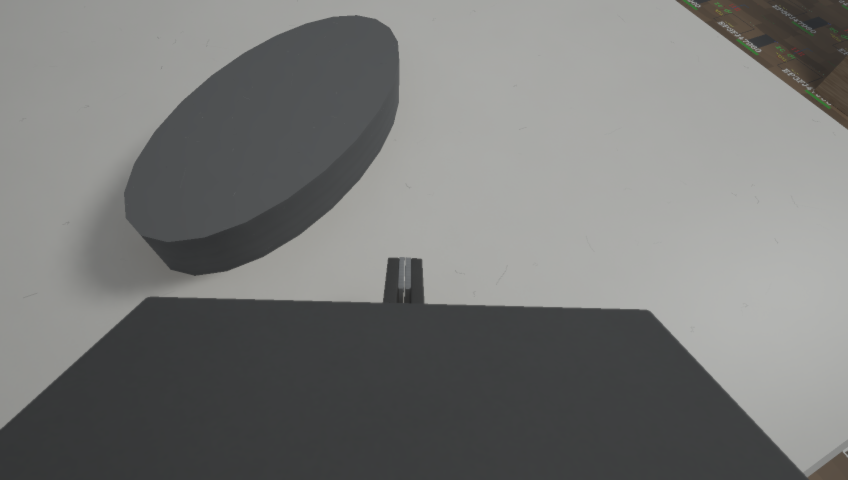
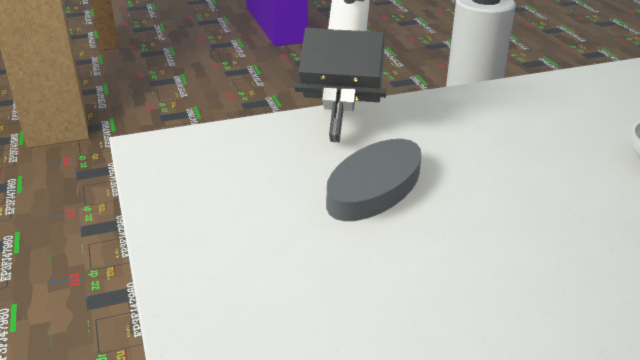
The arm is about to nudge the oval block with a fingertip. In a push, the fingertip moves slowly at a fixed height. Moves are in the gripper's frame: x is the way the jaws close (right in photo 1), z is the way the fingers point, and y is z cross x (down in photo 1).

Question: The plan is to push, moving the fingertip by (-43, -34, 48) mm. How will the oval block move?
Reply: It slides along with almost no turn.

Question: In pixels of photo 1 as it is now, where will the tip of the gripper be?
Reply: (295, 142)

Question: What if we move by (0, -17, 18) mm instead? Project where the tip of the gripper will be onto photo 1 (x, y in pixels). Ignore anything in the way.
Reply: (407, 215)

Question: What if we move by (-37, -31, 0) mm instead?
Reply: (276, 182)

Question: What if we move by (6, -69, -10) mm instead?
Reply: (435, 42)
